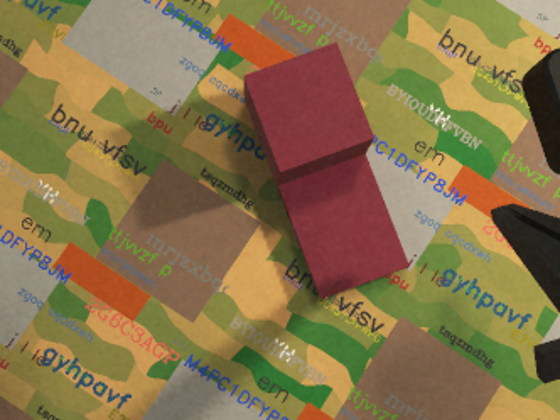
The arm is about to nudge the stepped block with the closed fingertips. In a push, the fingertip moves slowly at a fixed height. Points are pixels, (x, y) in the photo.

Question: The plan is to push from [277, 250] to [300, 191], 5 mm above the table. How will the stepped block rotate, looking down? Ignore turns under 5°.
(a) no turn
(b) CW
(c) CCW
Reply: c
